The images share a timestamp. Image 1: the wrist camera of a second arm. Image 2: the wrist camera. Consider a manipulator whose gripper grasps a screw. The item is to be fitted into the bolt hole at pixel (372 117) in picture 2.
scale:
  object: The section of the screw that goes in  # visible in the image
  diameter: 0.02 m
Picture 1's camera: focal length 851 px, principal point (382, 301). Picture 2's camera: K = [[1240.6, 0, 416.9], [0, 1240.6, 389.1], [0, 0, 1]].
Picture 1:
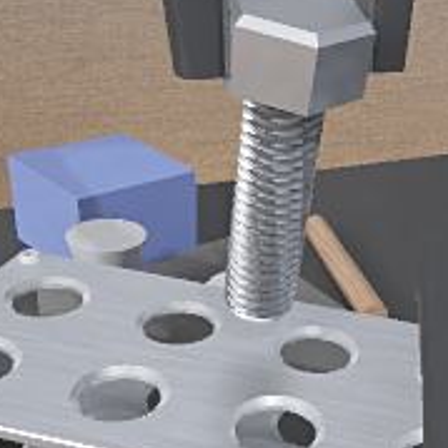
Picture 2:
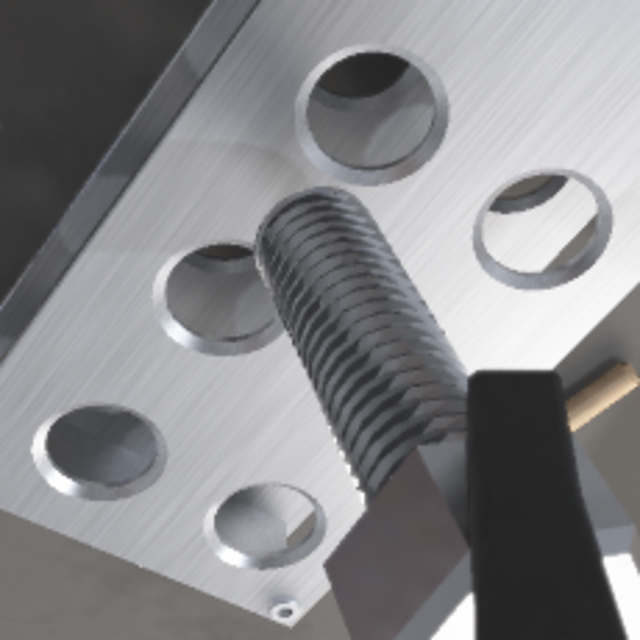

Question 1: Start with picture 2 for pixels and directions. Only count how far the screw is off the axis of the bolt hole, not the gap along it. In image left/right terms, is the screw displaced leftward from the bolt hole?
Yes

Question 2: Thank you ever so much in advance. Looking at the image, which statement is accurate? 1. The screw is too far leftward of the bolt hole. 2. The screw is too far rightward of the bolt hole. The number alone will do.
1

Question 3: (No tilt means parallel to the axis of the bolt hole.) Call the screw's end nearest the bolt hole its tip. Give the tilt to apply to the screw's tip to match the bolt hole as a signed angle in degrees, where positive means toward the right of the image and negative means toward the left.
+11.7°

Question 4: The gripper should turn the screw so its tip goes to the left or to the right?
So the tip goes to the right.

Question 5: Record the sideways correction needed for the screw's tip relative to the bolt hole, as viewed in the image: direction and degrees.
Right, 11.7°

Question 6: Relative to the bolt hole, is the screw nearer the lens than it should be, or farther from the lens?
Farther
